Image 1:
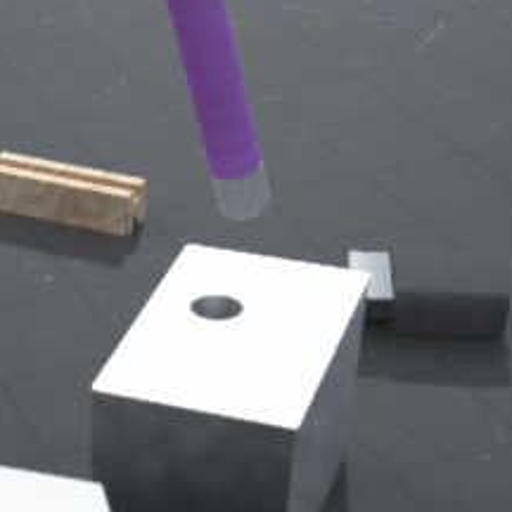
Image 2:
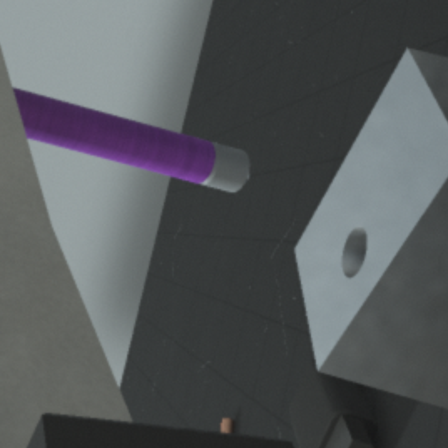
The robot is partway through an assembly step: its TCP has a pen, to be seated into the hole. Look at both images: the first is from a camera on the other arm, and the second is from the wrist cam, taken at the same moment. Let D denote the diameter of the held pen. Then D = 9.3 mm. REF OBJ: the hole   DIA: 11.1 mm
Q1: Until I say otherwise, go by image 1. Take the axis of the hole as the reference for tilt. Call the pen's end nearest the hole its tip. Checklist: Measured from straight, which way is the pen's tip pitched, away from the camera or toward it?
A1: The tip is pitched 6° away from the camera.

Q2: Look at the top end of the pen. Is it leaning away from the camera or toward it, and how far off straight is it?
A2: Toward the camera, 6 degrees

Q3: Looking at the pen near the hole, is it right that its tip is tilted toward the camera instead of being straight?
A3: No

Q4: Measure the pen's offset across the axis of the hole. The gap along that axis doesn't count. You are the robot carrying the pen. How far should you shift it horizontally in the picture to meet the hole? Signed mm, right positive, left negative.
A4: -4.2 mm

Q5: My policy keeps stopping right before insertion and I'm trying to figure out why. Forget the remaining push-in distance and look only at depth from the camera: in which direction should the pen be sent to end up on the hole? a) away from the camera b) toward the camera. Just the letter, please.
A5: a

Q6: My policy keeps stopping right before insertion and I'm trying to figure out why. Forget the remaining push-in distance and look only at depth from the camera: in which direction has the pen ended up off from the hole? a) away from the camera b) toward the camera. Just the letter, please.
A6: b

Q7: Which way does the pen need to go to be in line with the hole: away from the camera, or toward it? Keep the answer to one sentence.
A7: It needs to go away from the camera.

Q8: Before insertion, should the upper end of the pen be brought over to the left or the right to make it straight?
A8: right

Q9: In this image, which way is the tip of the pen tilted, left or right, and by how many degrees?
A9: Right, 16 degrees
